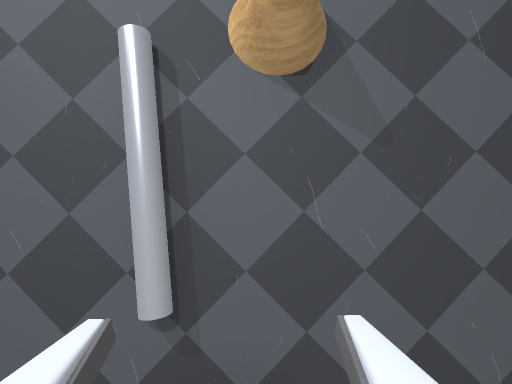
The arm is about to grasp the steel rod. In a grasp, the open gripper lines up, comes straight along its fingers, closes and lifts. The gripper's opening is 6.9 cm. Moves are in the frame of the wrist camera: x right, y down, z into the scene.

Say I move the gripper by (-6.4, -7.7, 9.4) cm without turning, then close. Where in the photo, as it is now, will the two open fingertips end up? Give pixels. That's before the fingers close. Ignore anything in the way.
(86, 137) and (194, 135)

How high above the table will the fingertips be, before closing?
1.0 cm

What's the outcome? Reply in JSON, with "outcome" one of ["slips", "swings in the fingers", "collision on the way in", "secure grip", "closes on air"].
{"outcome": "secure grip"}

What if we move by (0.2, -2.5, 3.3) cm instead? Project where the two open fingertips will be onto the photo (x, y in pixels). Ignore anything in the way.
(157, 233) and (319, 231)

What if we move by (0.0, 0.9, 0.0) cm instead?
(114, 357) and (335, 353)

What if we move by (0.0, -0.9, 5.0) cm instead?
(164, 261) and (307, 259)

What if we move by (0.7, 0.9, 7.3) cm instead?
(190, 283) and (313, 282)

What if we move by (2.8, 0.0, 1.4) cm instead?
(210, 310) and (401, 307)

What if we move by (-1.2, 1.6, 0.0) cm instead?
(75, 379) and (296, 375)
